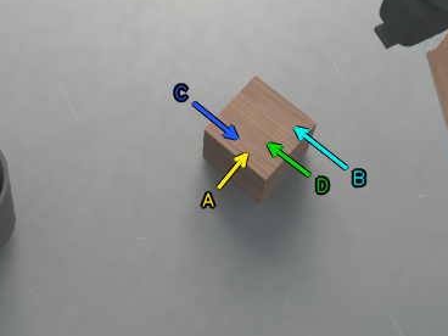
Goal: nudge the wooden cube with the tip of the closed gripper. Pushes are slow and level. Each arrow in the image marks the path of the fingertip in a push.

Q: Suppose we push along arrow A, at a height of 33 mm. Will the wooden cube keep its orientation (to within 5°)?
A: Yes
